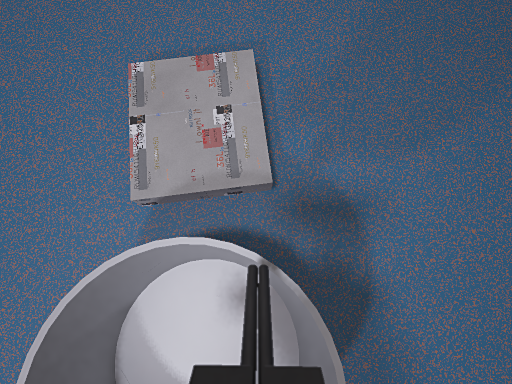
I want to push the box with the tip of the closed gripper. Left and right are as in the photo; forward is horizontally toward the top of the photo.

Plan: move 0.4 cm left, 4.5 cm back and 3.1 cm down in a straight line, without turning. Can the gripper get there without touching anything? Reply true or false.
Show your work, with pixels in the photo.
Path of the gripper's tip: (258, 280) to (251, 365)
Height above the table: 8.3 cm to 5.2 cm
Nothing is in the way.
Answer: true
